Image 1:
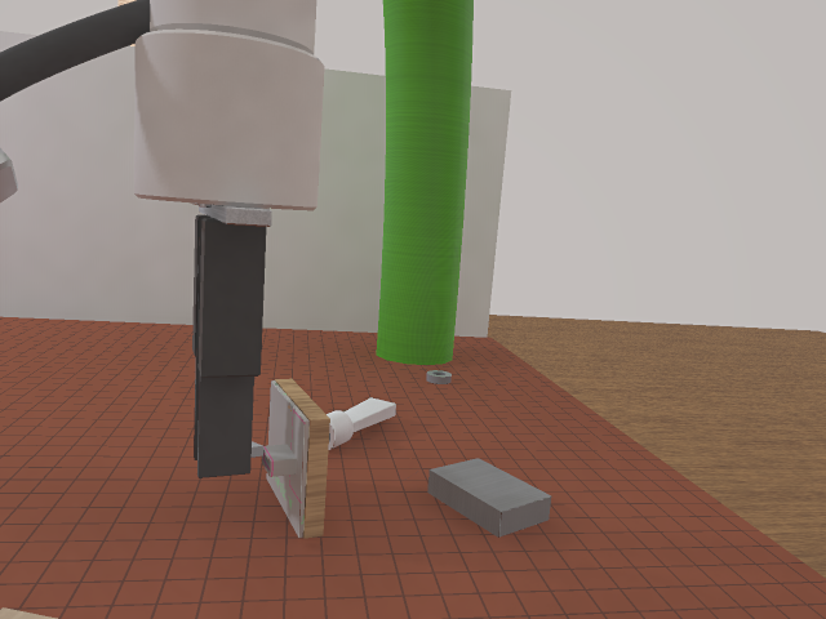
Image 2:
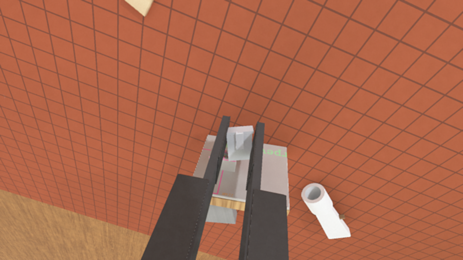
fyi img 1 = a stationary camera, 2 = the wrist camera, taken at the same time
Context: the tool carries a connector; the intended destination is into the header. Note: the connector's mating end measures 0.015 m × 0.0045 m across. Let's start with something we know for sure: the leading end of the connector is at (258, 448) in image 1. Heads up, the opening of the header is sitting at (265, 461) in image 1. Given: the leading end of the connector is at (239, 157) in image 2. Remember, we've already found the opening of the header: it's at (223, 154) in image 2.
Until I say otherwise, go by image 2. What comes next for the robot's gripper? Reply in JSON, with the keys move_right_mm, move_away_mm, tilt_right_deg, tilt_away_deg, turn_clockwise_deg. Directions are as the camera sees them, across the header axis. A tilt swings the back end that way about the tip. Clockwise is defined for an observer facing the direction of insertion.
{"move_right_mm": -11.0, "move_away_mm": 2.8, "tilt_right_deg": 7, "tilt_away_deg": 0, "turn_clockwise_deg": 13}

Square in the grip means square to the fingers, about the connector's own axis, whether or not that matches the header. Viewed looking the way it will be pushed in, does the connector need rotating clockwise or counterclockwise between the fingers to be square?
clockwise

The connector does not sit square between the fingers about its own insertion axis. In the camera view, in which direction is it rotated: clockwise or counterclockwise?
Counterclockwise
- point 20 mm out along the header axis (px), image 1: (219, 465)
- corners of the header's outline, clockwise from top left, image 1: (262, 449), (269, 462), (269, 473), (261, 460)
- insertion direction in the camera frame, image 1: [0.90, 0.00, 0.43]
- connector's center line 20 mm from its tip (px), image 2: (239, 134)
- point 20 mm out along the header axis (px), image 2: (225, 131)
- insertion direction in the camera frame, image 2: [-0.07, 0.76, 0.65]
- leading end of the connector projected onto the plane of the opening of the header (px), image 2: (239, 158)
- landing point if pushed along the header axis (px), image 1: (260, 448)

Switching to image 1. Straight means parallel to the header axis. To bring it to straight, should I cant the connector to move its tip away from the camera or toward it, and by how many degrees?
Tip toward the camera, 6.4°

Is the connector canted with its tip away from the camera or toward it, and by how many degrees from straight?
Tip away from the camera, 6.4°

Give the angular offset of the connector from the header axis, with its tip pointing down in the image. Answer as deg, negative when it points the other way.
-2.2
